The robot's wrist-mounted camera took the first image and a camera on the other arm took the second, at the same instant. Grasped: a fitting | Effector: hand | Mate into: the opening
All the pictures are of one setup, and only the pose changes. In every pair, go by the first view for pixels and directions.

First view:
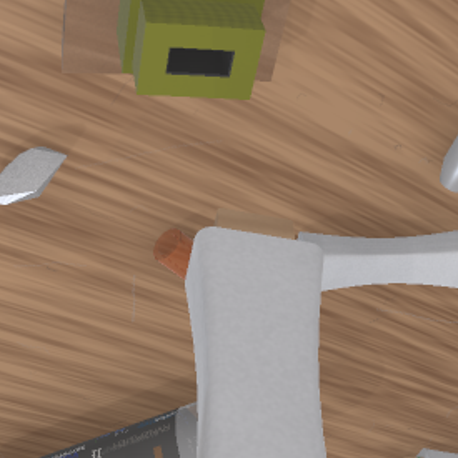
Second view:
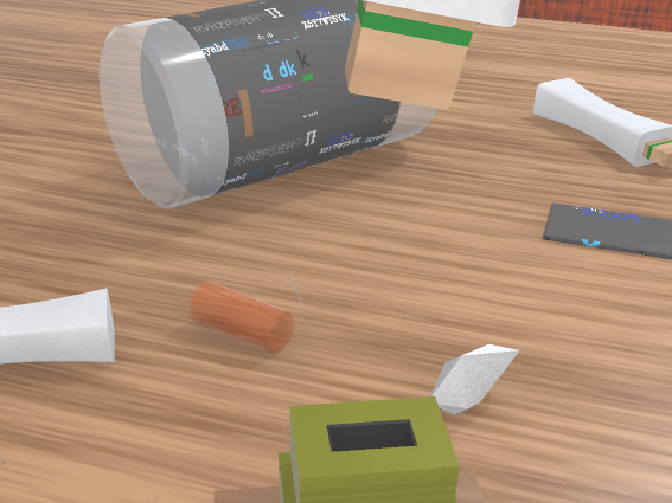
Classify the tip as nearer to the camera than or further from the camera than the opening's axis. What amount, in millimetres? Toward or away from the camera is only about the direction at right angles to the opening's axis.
3 mm nearer
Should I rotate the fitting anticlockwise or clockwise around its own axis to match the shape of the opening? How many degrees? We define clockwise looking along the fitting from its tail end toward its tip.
2.0 deg anticlockwise
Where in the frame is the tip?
(252, 225)
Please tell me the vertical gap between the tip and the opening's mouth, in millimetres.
54

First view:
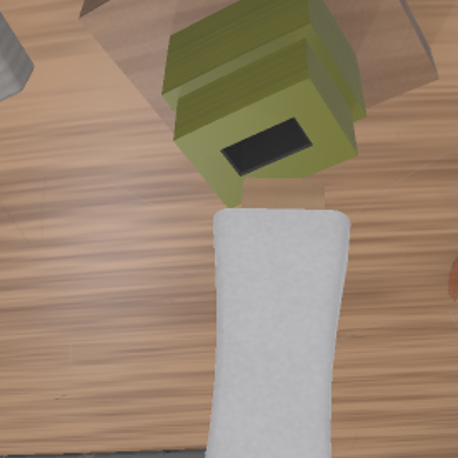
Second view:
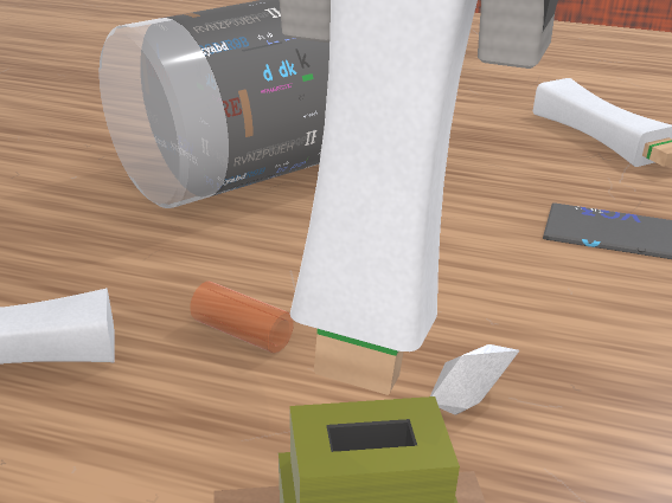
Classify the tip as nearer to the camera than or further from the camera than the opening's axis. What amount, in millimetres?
1 mm nearer
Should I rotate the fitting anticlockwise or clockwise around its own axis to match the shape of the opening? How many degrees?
27.7 deg anticlockwise
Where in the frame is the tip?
(284, 189)
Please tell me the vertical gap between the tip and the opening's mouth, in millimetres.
11

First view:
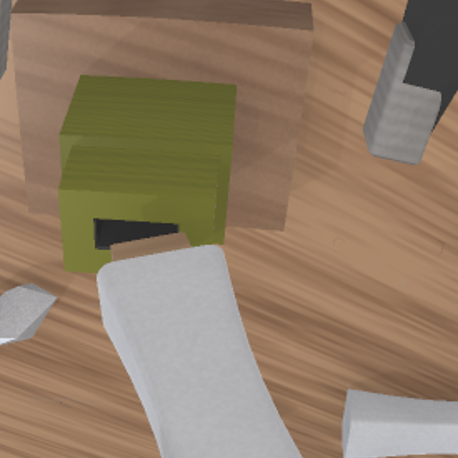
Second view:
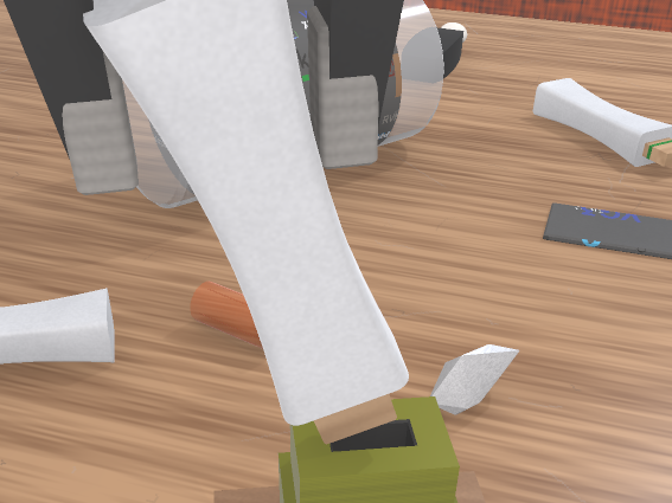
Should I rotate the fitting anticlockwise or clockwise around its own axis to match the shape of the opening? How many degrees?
4.2 deg clockwise
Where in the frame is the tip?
(148, 250)
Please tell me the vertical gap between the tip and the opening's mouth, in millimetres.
3

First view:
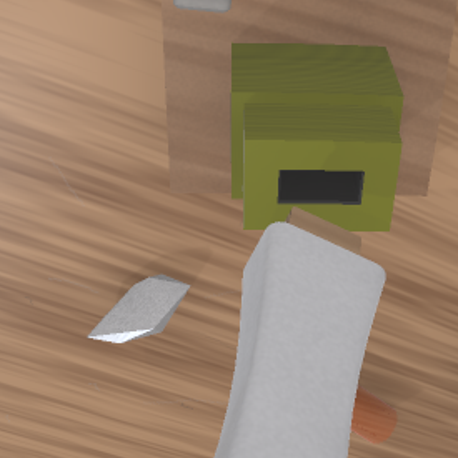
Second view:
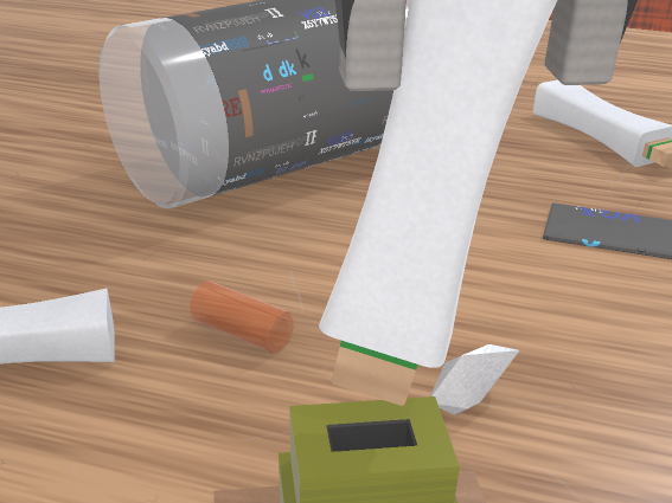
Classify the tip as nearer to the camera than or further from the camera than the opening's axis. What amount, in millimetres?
4 mm further
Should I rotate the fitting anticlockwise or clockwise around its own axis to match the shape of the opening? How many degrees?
21.7 deg anticlockwise
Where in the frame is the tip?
(321, 231)
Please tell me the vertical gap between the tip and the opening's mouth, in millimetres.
6

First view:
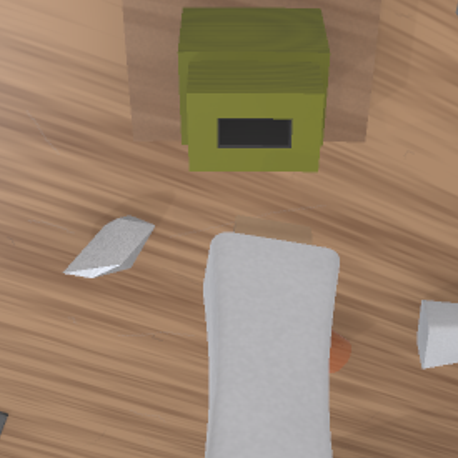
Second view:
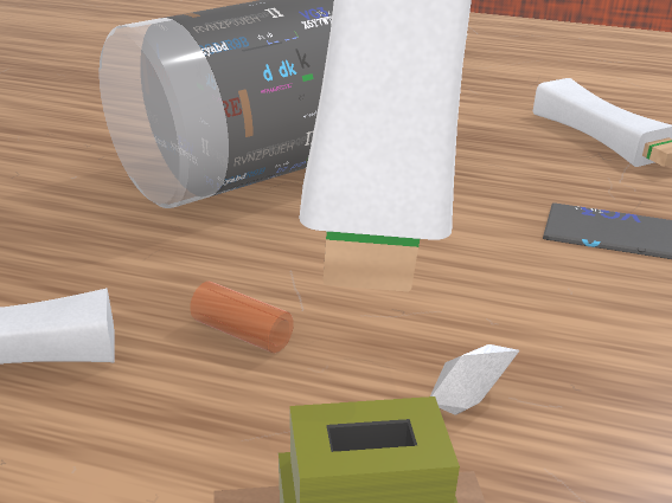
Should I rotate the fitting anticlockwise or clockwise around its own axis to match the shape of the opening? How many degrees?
8.9 deg anticlockwise
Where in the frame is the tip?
(271, 232)
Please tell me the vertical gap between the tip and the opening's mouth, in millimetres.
28

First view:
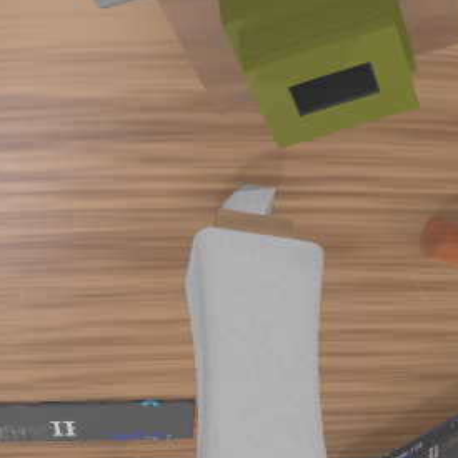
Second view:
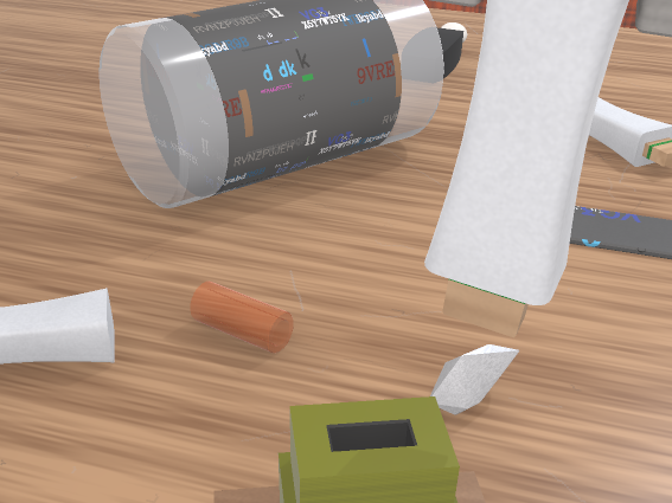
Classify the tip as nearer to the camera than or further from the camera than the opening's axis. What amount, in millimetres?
12 mm further
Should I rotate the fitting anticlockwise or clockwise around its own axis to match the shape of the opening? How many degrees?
31.6 deg anticlockwise
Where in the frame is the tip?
(252, 225)
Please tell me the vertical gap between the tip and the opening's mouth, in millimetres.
15
